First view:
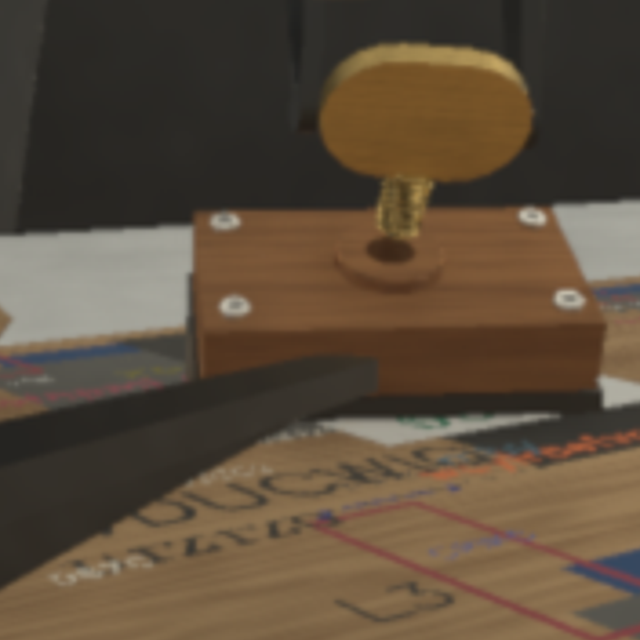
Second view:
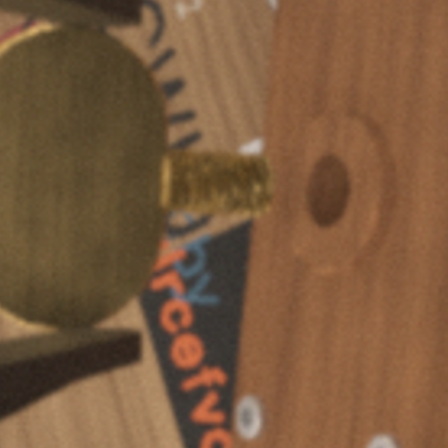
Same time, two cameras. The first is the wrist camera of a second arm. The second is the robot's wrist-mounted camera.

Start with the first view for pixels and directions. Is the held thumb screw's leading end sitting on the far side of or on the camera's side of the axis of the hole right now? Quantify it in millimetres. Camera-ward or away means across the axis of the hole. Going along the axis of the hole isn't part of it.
Camera's side, 3 mm
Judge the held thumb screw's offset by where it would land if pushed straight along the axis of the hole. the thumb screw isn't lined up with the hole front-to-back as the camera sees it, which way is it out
forward, toward the camera
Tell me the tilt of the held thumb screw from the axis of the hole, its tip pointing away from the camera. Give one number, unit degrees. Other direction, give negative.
11
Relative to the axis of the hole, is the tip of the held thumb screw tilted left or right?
Left
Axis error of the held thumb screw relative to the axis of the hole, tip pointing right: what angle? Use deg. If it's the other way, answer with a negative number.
-7
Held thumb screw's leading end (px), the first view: (397, 225)
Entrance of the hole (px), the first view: (390, 250)
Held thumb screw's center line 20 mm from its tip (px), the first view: (418, 138)
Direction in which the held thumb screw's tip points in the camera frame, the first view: [-0.15, 0.81, 0.56]
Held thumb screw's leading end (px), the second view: (263, 185)
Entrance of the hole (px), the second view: (327, 190)
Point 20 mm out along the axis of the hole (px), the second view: (187, 171)
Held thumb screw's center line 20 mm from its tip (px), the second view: (105, 178)
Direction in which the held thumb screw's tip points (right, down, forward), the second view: [0.97, 0.07, 0.25]
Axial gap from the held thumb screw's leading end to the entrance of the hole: 7 mm
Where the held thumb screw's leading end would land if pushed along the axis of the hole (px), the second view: (312, 191)
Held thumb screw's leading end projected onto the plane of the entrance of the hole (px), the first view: (394, 259)
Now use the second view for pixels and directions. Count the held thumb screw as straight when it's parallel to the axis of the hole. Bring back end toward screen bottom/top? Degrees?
Toward screen top, 5°
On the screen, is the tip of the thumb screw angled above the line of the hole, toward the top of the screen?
Yes
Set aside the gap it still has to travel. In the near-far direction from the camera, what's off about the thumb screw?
It's too far from the camera.
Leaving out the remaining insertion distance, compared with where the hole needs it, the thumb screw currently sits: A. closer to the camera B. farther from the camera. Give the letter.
B
